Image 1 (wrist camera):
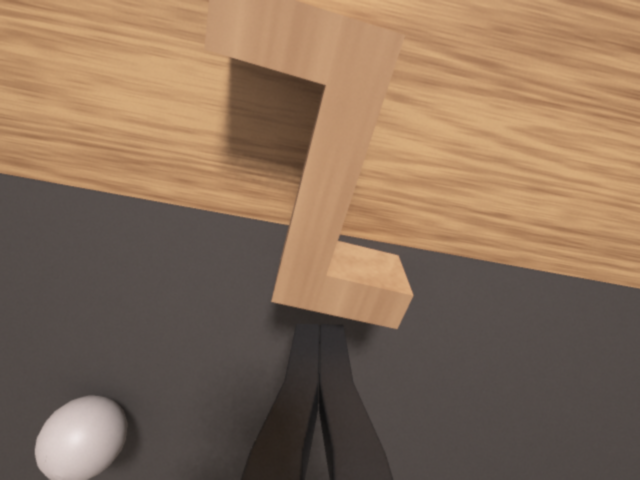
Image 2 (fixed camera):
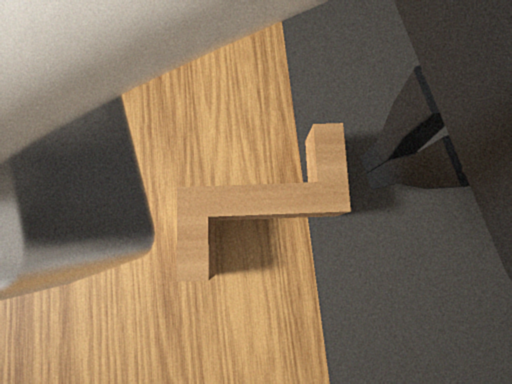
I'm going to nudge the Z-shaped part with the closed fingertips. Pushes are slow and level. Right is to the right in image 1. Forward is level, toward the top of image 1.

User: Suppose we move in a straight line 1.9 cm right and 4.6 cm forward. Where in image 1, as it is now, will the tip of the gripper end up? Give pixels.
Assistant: [371, 245]

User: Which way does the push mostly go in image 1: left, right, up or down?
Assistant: up

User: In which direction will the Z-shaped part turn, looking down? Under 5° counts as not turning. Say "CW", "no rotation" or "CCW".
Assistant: CCW
